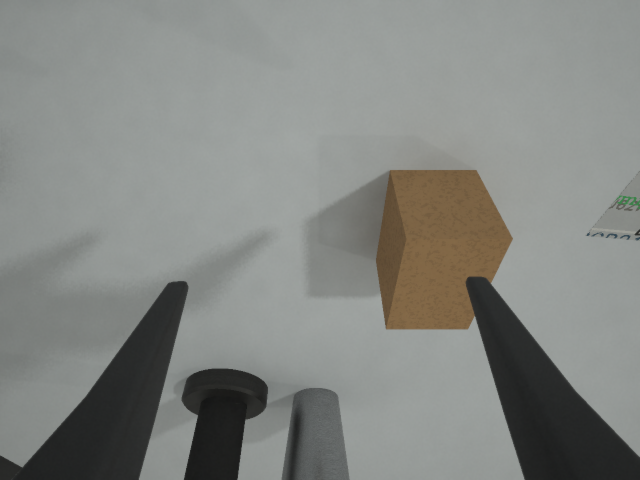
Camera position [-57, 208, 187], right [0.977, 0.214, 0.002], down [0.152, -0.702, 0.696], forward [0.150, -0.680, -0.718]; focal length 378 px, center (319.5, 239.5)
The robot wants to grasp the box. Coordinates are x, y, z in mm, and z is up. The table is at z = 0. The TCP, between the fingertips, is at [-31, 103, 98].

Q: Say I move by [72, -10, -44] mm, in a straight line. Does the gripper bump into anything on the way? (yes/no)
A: no
